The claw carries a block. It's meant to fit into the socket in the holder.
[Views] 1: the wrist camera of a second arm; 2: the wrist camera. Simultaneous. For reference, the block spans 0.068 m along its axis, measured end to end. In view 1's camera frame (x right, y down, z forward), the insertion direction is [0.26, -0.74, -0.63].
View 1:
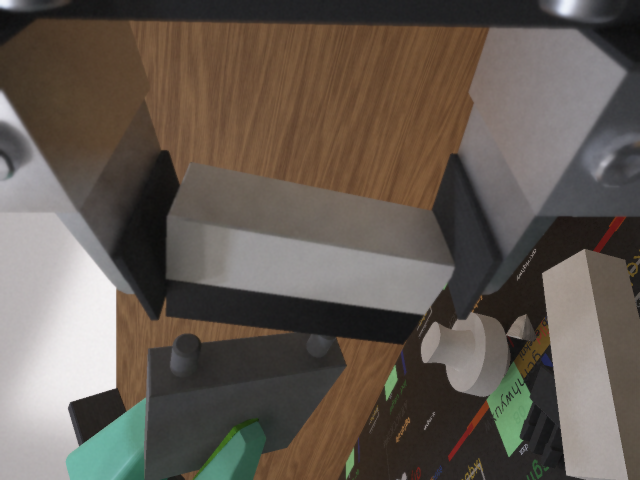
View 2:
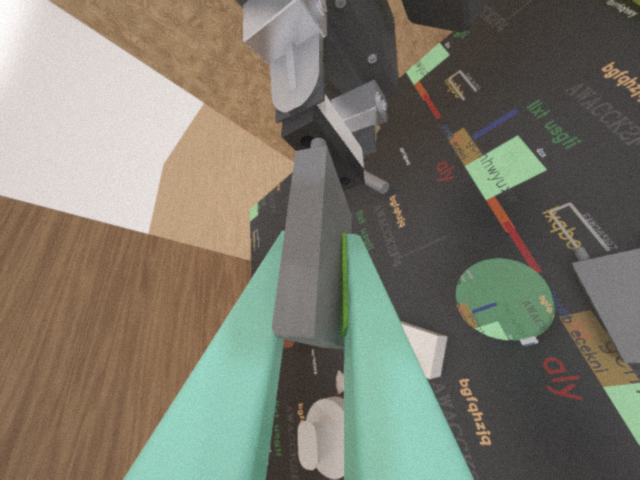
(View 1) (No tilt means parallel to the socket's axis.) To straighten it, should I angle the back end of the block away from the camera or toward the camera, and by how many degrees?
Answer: Toward the camera, 2 degrees

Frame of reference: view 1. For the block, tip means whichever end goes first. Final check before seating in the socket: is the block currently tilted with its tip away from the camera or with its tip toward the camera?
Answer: It is tilted with its tip 2° toward the camera.

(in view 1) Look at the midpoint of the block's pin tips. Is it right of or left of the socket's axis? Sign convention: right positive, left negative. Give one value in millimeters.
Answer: -3.6

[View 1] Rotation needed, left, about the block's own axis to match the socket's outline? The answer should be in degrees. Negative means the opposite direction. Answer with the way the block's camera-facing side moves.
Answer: 16

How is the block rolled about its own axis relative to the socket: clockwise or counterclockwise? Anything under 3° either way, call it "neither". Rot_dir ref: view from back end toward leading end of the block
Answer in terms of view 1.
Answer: Clockwise

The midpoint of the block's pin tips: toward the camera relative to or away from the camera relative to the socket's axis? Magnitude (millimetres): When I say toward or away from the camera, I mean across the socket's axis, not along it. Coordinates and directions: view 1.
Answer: 4.2 mm toward

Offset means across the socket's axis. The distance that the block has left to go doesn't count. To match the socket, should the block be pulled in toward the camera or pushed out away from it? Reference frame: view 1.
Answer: Pushed out

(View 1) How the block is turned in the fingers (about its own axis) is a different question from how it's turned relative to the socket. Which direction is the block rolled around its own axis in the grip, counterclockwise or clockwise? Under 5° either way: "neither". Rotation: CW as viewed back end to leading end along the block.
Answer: Counterclockwise

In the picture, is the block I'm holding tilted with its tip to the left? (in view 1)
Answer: No

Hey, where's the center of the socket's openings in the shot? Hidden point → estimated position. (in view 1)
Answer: (292, 301)

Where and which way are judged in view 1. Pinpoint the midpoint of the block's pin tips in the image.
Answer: (263, 335)

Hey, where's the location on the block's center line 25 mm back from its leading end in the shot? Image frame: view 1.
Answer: (242, 387)

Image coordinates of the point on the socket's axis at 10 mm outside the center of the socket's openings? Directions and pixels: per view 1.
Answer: (282, 329)

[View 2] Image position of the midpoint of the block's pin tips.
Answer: (329, 170)

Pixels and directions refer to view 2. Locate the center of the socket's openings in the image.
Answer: (328, 163)

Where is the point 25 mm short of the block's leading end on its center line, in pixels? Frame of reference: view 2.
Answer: (326, 221)

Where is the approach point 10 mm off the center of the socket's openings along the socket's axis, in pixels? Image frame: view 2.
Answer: (328, 181)

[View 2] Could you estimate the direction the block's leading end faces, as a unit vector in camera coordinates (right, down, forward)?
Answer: [0.06, -0.90, 0.43]

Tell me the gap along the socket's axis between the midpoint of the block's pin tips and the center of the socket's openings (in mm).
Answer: 8.3

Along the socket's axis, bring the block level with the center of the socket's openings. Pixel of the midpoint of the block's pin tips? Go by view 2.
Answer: (329, 155)

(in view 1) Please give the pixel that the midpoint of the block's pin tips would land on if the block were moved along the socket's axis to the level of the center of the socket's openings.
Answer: (270, 311)
